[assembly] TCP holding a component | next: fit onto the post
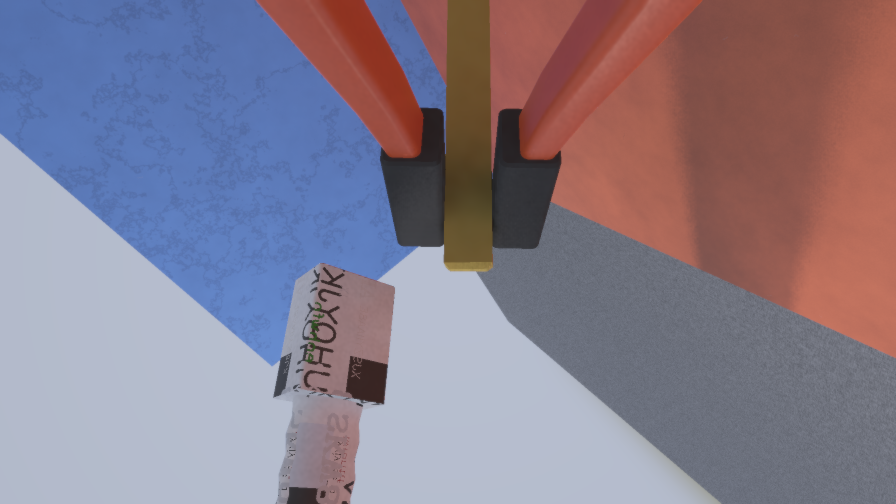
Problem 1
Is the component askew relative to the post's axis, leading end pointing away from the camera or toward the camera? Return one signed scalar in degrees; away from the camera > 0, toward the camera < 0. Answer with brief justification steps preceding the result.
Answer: If it were straight, the component would be seen about 78° from end-on
It's seen about 67° from end-on
Its rear end leans 78 - 67 = 11° toward the camera, so its leading end points away from the camera
=> 11
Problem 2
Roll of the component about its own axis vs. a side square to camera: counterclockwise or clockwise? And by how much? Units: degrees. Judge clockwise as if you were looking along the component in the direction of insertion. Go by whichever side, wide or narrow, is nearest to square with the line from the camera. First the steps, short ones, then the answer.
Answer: Across its leading end, its midline runs from [306, 271] to [381, 294]
Square to the camera, that would run from [302, 277] to [387, 288]
So it's rolled about 25° clockwise
=> clockwise, 25°
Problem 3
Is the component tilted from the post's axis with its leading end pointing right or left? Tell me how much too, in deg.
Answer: right, 3°
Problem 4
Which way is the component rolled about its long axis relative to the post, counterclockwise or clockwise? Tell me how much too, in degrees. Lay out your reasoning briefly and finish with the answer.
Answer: Across its leading end, its midline runs from [306, 271] to [381, 294]
Matched to the post, that would run from [305, 283] to [387, 283]
So it's rolled about 44° clockwise
=> clockwise, 44°
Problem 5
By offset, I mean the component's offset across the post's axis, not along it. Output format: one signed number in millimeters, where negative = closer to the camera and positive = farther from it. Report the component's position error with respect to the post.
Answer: 5.5
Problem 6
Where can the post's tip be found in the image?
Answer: [468, 270]
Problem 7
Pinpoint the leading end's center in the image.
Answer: [345, 283]
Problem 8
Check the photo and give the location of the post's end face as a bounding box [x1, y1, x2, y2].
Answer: [449, 268, 487, 271]
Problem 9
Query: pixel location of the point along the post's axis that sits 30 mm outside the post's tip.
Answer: [468, 448]
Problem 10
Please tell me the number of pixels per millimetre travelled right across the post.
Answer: 5.5
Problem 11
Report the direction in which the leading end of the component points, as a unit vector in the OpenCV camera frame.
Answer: [0.04, -0.89, 0.46]
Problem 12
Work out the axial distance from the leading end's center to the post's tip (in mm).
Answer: 1.9 mm
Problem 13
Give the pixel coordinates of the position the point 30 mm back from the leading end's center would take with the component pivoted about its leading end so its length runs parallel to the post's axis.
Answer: [334, 456]
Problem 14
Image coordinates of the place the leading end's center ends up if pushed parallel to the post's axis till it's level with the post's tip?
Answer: [346, 273]
